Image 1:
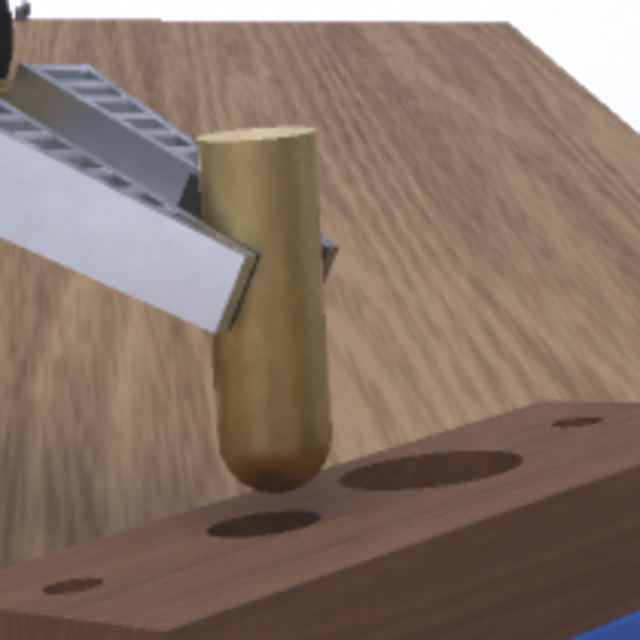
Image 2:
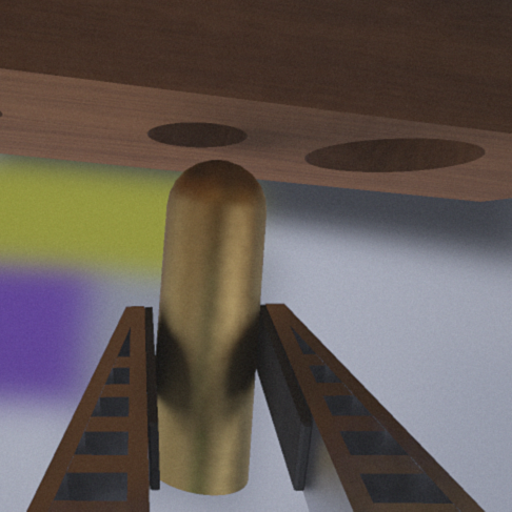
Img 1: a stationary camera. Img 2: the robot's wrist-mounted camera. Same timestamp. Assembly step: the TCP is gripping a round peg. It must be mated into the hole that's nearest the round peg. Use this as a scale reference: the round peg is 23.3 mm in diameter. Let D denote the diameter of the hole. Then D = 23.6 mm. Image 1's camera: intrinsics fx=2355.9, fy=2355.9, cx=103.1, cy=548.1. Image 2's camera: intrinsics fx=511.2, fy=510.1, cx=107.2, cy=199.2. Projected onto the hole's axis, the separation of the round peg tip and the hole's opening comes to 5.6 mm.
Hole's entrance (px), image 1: x=263, y=524
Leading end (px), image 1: x=278, y=490
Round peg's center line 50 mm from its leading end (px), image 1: x=262, y=247
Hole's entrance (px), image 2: x=196, y=136
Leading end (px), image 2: x=219, y=161
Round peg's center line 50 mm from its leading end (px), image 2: x=203, y=371
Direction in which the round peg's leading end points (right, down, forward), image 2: [0.08, -1.00, 0.04]
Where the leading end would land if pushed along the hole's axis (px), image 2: x=220, y=138
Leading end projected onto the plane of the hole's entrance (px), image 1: x=281, y=517

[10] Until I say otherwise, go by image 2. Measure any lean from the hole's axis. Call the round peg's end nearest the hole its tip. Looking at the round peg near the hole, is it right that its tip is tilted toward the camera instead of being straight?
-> Yes

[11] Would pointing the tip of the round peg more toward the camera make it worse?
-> Yes

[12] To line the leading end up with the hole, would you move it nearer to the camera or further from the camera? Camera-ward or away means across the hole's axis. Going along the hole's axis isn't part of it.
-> Nearer

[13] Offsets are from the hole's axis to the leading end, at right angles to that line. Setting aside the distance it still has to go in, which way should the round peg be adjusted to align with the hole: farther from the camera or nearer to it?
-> Nearer

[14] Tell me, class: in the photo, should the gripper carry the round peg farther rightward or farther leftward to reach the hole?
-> It should carry it farther leftward.

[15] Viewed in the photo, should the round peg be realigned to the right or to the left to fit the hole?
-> Left

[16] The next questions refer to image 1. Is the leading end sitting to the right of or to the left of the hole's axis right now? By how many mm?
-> Right, 3.8 mm

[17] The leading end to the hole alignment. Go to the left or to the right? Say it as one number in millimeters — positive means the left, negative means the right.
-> +3.8
